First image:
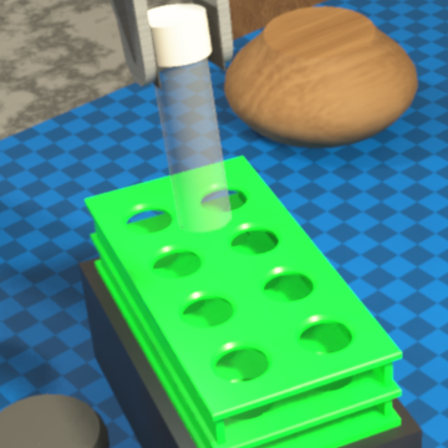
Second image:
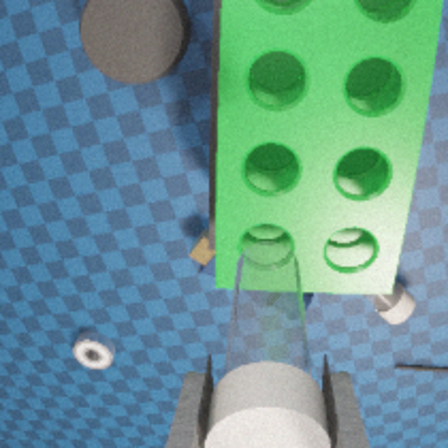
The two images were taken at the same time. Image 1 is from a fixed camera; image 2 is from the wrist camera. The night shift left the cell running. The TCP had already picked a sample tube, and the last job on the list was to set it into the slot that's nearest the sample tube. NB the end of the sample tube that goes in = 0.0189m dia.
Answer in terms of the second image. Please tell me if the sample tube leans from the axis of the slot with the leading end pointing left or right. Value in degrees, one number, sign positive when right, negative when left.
0
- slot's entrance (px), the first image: (207, 308)
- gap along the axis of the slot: 47.4 mm
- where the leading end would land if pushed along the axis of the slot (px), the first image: (215, 324)
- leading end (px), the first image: (205, 222)
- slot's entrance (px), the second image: (271, 169)
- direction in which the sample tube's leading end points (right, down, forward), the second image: [0.00, -0.24, 0.97]
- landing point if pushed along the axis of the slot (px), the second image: (267, 194)
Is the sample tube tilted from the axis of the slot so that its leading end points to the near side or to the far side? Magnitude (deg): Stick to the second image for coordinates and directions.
far side, 10 degrees
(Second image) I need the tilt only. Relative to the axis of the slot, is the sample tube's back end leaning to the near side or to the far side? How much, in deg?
near side, 10 degrees
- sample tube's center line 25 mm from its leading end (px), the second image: (267, 311)
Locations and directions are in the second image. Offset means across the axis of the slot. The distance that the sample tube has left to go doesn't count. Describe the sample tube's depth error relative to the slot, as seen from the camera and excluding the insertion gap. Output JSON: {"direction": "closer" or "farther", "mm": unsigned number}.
{"direction": "farther", "mm": 10.0}
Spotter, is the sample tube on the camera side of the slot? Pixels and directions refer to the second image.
No
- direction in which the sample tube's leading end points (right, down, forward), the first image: [0.12, 0.86, 0.49]
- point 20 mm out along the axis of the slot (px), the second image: (271, 196)
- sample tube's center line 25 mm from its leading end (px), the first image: (195, 158)
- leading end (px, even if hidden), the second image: (267, 268)
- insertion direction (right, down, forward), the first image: [0.04, 0.79, 0.62]
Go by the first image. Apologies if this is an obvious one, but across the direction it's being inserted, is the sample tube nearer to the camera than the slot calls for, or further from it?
nearer
